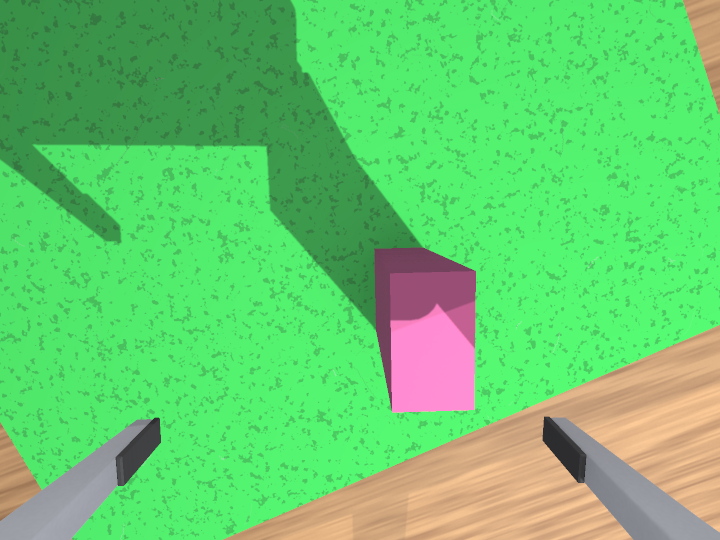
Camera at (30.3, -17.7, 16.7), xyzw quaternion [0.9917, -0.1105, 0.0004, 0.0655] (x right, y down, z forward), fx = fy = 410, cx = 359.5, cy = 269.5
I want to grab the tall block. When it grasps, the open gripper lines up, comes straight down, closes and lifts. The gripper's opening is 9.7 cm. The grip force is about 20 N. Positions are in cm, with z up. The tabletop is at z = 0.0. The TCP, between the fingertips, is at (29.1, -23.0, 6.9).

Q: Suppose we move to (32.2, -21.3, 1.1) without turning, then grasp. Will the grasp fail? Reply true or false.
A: false

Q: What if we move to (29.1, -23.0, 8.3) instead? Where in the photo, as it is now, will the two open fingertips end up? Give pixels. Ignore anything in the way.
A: (131, 466) and (572, 463)

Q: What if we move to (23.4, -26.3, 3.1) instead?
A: (80, 494) and (353, 492)
